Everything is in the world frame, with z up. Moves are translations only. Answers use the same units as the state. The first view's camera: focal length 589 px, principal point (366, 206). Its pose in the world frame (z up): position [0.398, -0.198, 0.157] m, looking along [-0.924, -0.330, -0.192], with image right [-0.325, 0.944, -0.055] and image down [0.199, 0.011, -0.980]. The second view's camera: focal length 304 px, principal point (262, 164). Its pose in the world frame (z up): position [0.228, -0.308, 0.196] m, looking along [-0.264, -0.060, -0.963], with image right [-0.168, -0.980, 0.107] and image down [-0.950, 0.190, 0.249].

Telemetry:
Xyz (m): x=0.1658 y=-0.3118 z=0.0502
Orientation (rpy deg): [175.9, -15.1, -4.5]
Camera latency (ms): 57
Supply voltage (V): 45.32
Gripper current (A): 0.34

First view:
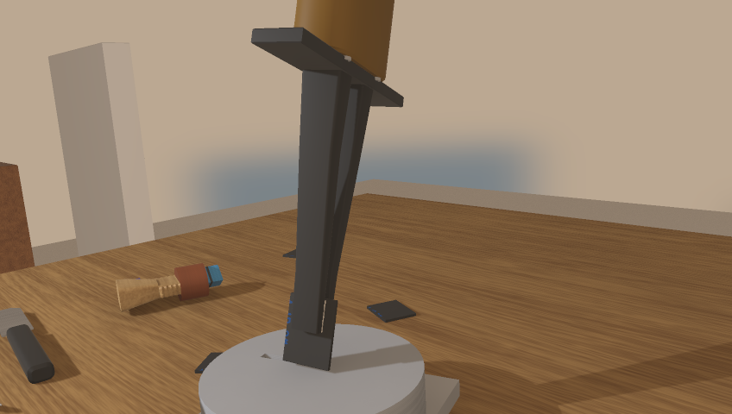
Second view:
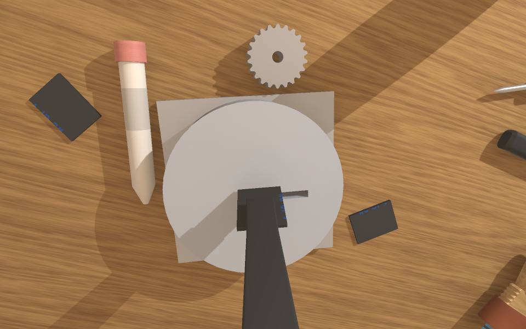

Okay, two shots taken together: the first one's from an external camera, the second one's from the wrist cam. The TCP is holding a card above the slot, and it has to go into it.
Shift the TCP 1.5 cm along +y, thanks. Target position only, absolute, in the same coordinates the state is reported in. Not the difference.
x=0.1658 y=-0.2968 z=0.0502
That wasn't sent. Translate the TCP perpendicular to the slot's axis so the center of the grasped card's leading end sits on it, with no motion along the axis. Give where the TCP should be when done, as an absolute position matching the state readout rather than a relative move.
x=0.1581 y=-0.3265 z=0.0502
